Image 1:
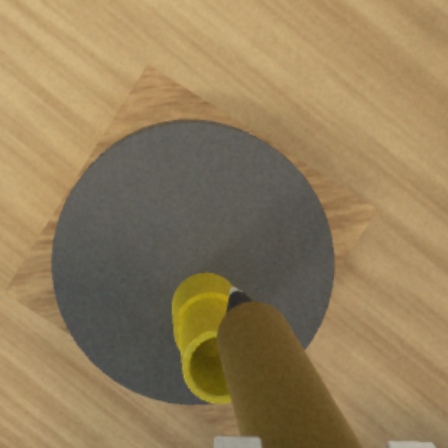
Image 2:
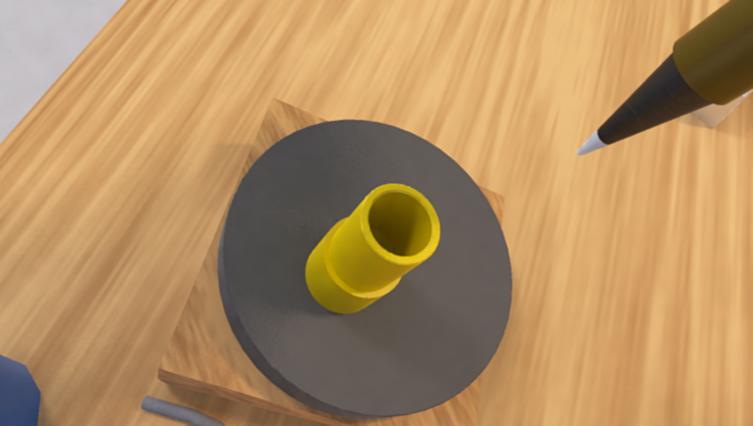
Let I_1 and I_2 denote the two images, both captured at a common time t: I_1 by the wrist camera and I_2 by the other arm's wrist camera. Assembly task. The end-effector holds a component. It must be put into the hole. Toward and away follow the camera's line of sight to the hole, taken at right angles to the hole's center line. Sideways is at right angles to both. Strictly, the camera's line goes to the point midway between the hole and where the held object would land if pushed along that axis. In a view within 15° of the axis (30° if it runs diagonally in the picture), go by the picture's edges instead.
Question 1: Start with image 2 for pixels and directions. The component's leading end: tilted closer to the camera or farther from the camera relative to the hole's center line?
closer

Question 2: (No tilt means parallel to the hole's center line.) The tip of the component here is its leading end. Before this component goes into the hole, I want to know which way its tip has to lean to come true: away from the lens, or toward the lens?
Away from the lens

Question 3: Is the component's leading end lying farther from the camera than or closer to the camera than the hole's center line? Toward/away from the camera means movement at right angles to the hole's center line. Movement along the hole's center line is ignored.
farther

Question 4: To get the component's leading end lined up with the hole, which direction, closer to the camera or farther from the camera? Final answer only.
closer
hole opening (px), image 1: (219, 367)
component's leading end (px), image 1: (233, 289)
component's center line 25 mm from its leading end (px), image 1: (246, 321)
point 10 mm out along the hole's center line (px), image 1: (222, 381)
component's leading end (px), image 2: (579, 153)
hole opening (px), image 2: (401, 222)
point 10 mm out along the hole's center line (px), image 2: (416, 209)
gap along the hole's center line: 35.2 mm
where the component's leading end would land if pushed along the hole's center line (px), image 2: (504, 204)
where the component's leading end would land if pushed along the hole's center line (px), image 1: (220, 254)

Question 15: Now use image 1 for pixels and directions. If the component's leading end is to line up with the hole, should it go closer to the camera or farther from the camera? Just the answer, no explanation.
farther

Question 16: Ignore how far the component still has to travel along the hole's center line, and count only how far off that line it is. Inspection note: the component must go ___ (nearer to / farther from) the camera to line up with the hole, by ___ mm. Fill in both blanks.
Farther from, 37.1 mm
